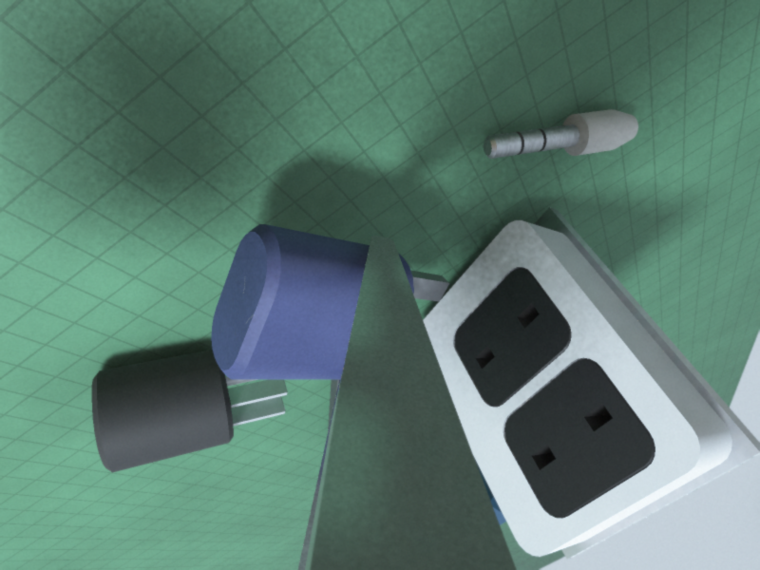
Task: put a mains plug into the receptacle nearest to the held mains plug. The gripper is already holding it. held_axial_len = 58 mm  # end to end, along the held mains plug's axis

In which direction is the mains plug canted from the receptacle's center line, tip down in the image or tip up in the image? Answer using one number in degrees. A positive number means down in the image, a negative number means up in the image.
0
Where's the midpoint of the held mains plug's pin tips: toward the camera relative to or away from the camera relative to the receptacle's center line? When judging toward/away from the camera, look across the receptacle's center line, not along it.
away
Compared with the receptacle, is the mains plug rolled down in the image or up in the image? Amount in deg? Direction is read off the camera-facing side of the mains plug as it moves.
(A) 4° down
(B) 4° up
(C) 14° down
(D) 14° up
D
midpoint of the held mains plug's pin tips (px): [424, 320]
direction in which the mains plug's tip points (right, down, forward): [0.78, 0.11, 0.61]
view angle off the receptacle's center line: 38°
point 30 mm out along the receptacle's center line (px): [441, 332]
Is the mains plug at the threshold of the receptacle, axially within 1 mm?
no
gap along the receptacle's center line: 34 mm
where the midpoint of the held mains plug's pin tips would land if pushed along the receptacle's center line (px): [499, 327]
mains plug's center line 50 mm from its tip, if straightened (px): [268, 304]
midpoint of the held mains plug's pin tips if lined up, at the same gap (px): [431, 331]
